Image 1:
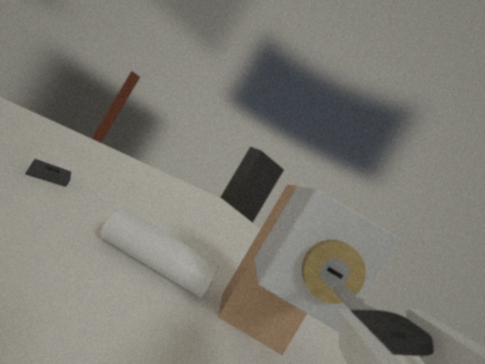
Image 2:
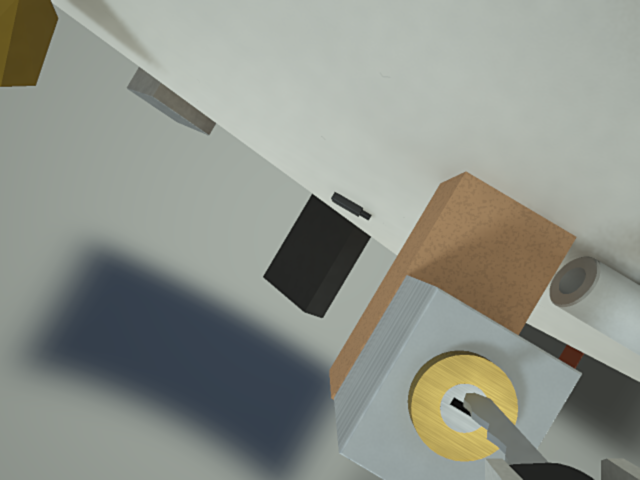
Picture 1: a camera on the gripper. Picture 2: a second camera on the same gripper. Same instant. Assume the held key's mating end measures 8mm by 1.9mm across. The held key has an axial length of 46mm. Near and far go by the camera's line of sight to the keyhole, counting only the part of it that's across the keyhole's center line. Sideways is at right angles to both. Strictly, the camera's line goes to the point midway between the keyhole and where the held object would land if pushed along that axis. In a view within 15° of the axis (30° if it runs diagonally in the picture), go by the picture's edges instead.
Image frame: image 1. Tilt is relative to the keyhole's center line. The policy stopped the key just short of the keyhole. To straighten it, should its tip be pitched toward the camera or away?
Its tip should be pitched toward the camera.

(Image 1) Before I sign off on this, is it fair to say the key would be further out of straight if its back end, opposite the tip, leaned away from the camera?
No

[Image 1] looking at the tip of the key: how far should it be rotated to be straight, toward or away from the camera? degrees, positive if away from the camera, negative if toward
-8°

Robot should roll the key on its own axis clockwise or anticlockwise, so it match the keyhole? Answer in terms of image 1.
clockwise

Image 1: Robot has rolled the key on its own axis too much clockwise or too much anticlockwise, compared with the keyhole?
anticlockwise

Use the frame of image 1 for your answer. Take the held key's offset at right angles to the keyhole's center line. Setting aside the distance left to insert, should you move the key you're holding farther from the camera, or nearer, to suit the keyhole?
Nearer

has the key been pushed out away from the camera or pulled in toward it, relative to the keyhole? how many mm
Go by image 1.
pushed out away from the camera, 3.8 mm

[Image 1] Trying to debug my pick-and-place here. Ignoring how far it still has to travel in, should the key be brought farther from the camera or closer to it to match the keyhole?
Closer
